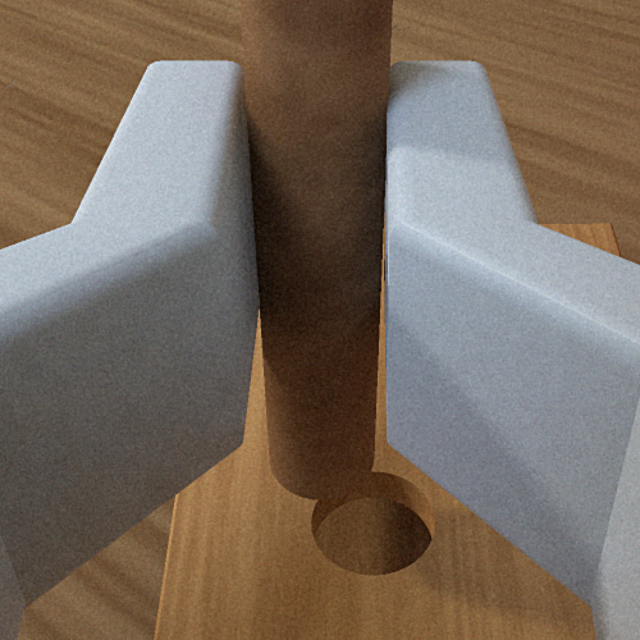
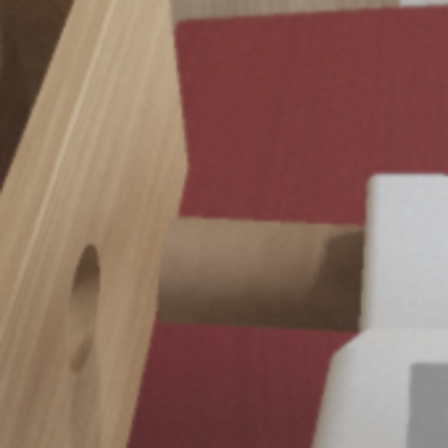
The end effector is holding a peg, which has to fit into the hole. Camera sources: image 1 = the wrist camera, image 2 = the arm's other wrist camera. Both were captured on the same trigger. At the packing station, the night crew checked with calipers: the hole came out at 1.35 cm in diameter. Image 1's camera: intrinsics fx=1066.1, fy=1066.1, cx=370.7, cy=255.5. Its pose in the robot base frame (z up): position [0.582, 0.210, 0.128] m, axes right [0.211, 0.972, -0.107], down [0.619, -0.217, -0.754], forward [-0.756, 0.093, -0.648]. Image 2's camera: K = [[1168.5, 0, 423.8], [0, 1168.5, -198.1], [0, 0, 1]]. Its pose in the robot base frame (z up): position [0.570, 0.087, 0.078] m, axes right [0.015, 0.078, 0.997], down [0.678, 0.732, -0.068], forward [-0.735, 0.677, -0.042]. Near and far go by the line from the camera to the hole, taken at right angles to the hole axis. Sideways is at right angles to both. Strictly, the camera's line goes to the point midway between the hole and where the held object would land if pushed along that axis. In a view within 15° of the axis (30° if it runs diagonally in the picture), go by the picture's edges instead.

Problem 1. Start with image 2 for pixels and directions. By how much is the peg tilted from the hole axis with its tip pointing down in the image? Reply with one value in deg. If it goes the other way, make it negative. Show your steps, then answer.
Tip at (168,268)
10 mm back along its center line: (258,273)
If it were straight, that would be at (258,270)
The difference has a component of 3.0 px down in the image
At about 9.73 px/mm, that's 3.0 / 9.73 = 0.3 mm
Its back end leans asin(0.3 / 10) = 2° that way, so its tip points up in the image
Final answer: -2

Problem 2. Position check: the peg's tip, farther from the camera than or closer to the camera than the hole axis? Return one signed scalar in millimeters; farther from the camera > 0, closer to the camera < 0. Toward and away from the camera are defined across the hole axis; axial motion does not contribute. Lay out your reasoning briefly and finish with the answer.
Image 2: tip at (168,268), hole at (84,307)
Image 1: tip at (322,456), hole at (373,521)
Let g be the gap along the axis, d the offset away from image 2's camera, and s the offset downward in image 2
s ≈ -4.1 mm
In image 2 it looks 8.6 mm out along the axis: 0.97 g + 0.24 d = 8.6
In image 1 it looks -5.3 mm across the axis (right is positive): 0.8 d + 0.6 s = -5.3
Solving: g = 9.7 mm, d = -3.6 mm
Final answer: -3.6
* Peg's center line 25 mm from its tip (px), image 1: (319,280)
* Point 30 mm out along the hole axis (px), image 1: (373,323)
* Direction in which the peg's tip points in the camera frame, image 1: [-0.02, 0.75, 0.67]
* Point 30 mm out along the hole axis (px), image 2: (351,311)
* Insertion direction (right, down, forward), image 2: [-1.00, -0.02, -0.01]
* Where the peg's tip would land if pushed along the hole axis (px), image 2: (80,267)
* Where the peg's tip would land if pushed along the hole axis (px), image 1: (324,512)
